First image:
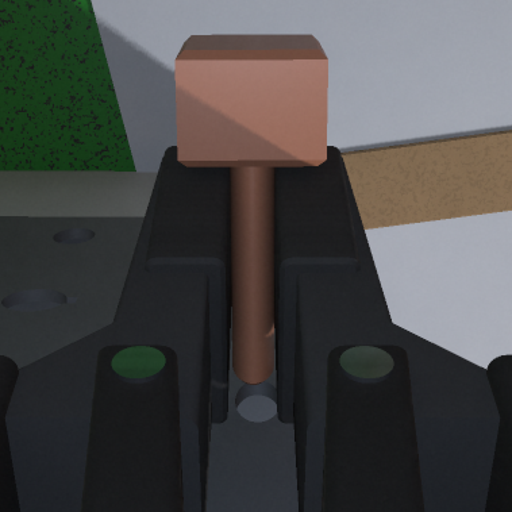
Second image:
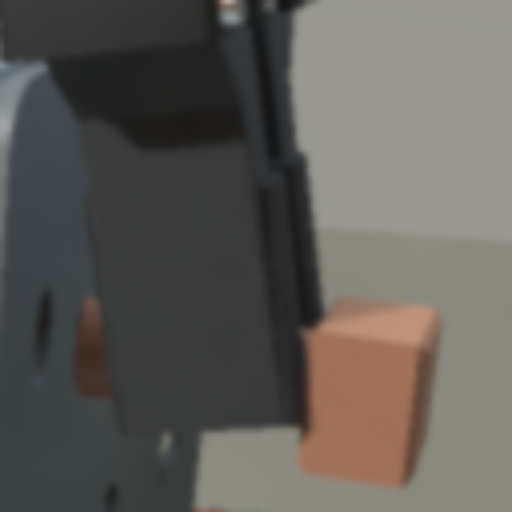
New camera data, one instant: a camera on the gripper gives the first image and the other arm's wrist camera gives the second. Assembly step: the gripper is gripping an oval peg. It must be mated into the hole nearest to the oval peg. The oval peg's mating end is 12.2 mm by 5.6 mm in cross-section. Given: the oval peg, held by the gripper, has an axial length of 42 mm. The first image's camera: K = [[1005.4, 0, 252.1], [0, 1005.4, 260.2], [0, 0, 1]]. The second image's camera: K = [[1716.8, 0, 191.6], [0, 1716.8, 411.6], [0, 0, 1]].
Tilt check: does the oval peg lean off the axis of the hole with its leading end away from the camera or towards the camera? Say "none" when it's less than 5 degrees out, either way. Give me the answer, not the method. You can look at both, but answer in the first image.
none
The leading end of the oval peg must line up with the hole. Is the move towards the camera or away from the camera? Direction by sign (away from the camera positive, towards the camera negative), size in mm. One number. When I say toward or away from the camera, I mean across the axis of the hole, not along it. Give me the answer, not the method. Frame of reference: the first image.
-0.5
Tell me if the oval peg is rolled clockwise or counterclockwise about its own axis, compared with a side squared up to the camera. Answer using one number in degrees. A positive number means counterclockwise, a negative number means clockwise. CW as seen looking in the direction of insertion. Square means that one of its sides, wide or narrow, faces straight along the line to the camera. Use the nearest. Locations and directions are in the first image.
-0.1
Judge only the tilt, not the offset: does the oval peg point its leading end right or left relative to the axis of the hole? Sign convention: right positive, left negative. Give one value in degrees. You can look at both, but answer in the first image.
+0.4
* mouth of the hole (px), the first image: [257, 400]
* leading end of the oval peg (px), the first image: [253, 366]
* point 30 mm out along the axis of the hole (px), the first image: [258, 181]
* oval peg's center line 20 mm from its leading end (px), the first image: [252, 221]
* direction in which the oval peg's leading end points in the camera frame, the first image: [0.01, 0.95, 0.33]
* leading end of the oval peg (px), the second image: [80, 346]
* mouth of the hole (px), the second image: [42, 337]
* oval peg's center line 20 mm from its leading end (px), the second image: [240, 370]
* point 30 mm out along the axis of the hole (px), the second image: [283, 377]
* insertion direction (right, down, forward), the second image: [-0.96, -0.17, 0.20]
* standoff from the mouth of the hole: 4.7 mm
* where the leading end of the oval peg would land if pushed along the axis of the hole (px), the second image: [44, 340]
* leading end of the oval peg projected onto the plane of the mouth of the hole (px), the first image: [253, 398]
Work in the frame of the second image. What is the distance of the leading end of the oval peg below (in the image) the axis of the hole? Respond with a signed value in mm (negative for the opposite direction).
+0.3
